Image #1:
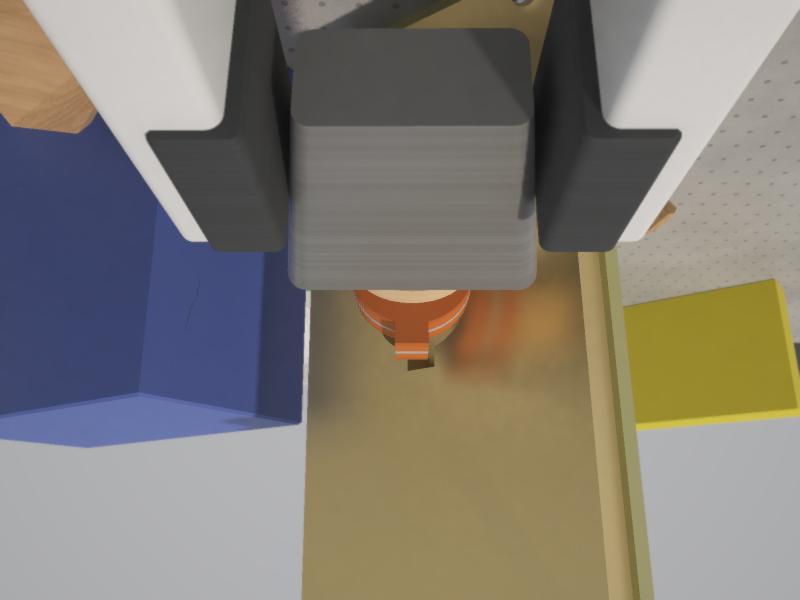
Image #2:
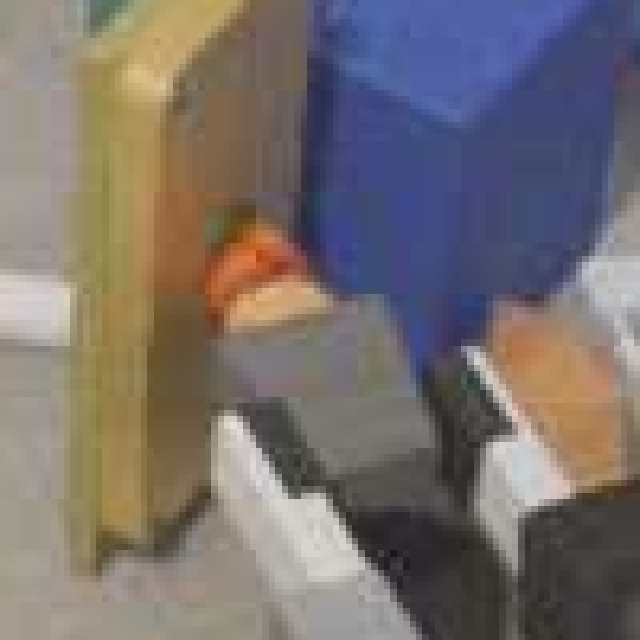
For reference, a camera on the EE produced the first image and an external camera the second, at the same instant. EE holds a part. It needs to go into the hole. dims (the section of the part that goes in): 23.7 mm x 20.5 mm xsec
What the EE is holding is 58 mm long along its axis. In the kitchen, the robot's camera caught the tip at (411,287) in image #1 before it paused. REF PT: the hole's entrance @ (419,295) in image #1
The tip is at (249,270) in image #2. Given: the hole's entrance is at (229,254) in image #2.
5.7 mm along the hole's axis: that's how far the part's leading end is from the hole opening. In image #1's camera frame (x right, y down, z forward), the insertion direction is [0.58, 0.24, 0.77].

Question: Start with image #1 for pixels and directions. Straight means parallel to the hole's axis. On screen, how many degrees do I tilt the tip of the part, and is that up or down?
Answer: 19°, up
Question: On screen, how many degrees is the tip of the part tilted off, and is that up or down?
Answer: 19°, down
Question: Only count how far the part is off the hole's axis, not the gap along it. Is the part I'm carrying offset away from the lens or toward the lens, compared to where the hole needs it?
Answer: It's offset toward the lens.
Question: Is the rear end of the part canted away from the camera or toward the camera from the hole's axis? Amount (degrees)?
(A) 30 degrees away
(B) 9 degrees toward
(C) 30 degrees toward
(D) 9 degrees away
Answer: C
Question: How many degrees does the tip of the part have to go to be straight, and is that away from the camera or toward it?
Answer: 30°, toward the camera
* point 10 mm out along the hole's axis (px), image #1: (387,281)
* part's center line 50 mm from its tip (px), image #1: (412,124)
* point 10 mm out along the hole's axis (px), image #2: (274,274)
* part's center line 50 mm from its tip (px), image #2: (362,449)
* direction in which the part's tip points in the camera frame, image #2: [-0.46, -0.73, 0.50]
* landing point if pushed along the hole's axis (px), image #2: (223,259)
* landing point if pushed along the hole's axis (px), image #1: (429,295)
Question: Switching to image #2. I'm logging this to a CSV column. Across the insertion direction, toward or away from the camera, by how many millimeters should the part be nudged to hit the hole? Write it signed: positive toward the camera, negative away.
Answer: -1.8
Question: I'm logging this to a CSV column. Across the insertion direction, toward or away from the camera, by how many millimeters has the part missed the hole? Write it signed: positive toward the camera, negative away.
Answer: 1.8
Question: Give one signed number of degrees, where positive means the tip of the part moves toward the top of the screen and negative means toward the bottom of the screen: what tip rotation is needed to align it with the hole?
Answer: -26
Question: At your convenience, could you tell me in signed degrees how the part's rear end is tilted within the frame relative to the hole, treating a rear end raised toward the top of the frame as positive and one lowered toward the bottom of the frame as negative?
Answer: -26°
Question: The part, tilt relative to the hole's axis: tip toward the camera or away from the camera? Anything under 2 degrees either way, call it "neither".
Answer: away
